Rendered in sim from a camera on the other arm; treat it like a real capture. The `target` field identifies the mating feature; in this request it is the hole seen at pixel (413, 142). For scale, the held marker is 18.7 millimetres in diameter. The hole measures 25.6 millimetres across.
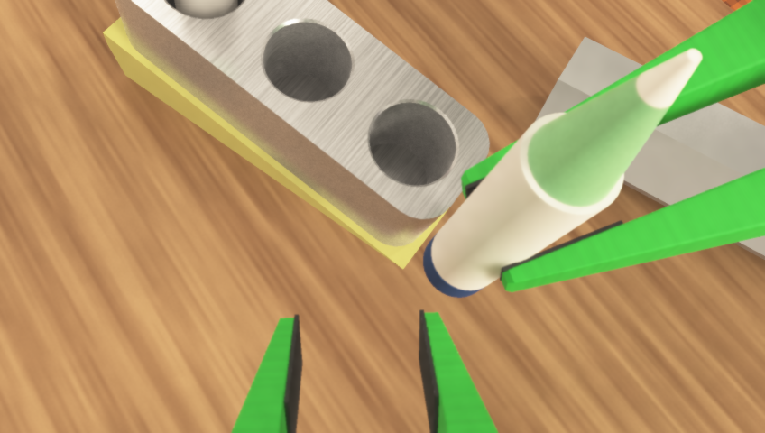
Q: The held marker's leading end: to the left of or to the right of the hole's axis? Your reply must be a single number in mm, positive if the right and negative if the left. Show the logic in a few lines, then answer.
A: Leading end at [455, 264], hole at [413, 142]
Gap along the axis ≈ 2.0 mm
Pushed straight in, it lands at [453, 265]
Its miss has a component of 36.5 px to the right
Scale that way ≈ 3.44 px/mm
Offset = 36.5 / 3.44 = 10.6 mm
Answer: 10.6
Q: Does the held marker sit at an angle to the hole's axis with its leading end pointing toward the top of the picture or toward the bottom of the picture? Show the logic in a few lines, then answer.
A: Leading end at [455, 264]
50 mm back along its center line: [526, 201]
If it were straight, that would be at [531, 215]
The difference has a component of 13.6 px toward the top of the picture
At about 4.86 px/mm, that's 13.6 / 4.86 = 2.8 mm
Its rear end leans asin(2.8 / 50) = 3° that way, so its leading end points toward the bottom of the picture
Answer: down
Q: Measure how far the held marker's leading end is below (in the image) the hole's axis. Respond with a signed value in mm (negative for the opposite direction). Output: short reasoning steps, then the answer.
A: Leading end at [455, 264], hole at [413, 142]
Gap along the axis ≈ 2.0 mm
Pushed straight in, it lands at [453, 265]
Its miss has a component of 121.4 px toward the bottom of the picture
Scale that way ≈ 3.41 px/mm
Offset = 121.4 / 3.41 = 35.6 mm
Answer: 35.6
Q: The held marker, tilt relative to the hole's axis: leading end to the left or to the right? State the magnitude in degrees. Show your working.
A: Leading end at [455, 264]
50 mm back along its center line: [526, 201]
If it were straight, that would be at [531, 215]
The difference has a component of 3.8 px to the left
At about 4.75 px/mm, that's 3.8 / 4.75 = 0.8 mm
Its rear end leans asin(0.8 / 50) = 1° that way, so its leading end points to the right
Answer: right, 1°
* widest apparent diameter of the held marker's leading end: 62 px
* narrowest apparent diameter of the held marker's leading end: 56 px
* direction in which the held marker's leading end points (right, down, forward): [-0.17, 0.33, 0.93]
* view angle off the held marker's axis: 22°
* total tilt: 3°
